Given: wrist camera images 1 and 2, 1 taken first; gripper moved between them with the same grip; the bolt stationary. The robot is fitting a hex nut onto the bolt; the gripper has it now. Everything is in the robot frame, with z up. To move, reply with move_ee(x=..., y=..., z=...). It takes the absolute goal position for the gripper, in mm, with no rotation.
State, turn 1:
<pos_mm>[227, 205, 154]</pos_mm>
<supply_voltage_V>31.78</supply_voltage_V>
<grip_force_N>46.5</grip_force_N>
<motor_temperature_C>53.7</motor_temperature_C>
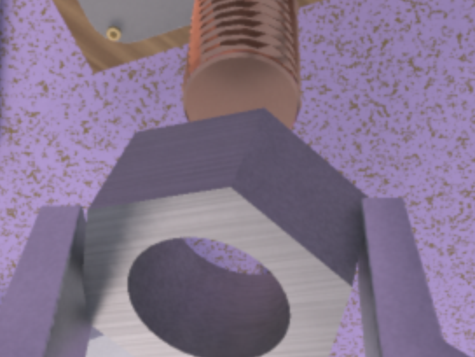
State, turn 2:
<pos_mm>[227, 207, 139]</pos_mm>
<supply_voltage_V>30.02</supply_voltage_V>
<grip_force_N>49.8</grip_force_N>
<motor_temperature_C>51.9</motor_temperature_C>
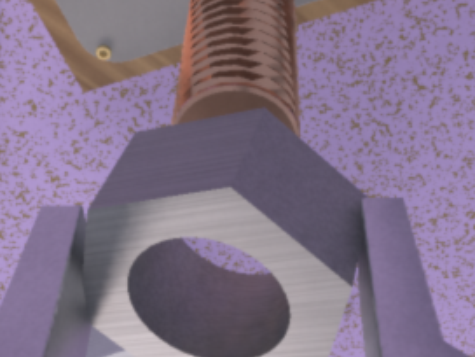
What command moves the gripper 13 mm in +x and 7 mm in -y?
move_ee(x=240, y=200, z=139)

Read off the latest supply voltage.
30.02 V

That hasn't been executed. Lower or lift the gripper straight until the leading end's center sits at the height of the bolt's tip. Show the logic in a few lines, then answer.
Now at [227, 207, 139]
Move by [0, 0, -20]
x: 227 + 0 = 227
y: 207 + 0 = 207
z: 139 - 20 = 119
So: move_ee(x=227, y=207, z=119)

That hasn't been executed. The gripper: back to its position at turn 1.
move_ee(x=227, y=205, z=154)
